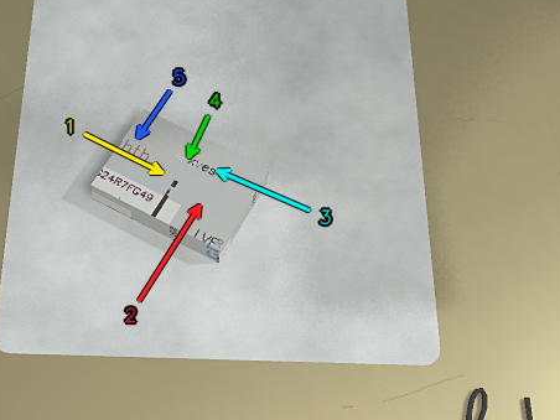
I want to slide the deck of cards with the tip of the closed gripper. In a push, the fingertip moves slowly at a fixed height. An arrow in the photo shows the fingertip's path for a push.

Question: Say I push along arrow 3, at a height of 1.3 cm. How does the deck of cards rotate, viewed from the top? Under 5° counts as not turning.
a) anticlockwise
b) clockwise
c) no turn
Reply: a
